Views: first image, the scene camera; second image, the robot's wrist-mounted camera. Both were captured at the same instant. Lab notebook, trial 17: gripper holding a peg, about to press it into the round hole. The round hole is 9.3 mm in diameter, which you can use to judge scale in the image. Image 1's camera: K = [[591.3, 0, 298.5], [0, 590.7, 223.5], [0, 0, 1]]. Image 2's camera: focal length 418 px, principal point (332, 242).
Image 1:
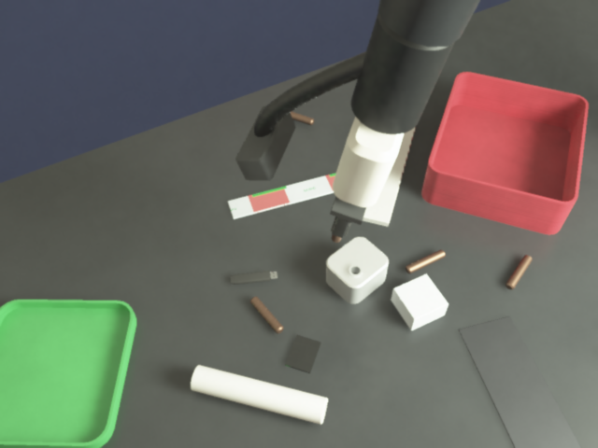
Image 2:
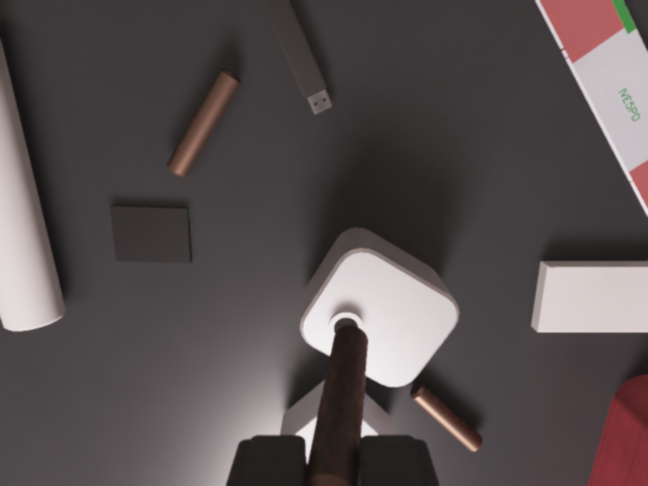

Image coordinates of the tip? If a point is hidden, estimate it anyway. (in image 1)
(336, 238)
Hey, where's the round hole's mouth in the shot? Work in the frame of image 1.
(355, 270)
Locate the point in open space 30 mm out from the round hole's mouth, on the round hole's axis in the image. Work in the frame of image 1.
(357, 252)
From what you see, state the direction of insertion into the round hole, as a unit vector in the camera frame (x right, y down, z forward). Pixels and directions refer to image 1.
[0.02, 0.61, 0.80]
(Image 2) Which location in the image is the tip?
(351, 337)
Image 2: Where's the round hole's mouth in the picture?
(346, 328)
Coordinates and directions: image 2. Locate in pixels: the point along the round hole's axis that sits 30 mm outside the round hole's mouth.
(349, 376)
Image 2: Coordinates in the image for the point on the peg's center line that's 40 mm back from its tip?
(331, 477)
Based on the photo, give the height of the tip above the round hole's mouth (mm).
43.2 mm
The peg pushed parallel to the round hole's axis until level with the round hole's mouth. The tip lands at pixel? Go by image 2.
(346, 276)
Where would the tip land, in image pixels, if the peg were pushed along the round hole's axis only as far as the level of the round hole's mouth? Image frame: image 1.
(334, 265)
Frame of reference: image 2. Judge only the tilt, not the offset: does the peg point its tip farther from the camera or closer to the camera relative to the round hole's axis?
closer
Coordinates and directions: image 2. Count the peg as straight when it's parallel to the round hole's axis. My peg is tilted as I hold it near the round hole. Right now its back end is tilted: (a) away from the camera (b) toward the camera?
a
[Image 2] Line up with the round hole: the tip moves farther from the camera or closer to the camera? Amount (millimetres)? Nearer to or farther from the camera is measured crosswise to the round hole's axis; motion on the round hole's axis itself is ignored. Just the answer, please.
farther, 20.4 mm
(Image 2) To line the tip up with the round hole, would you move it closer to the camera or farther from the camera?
farther
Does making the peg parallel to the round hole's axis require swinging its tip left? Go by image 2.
yes
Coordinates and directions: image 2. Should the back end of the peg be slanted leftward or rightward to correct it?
It should be slanted rightward.
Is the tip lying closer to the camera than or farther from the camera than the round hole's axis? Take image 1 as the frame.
farther
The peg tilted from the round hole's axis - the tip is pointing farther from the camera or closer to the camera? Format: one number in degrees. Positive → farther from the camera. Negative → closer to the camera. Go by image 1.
8
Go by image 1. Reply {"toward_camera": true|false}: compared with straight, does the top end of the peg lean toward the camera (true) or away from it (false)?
{"toward_camera": true}
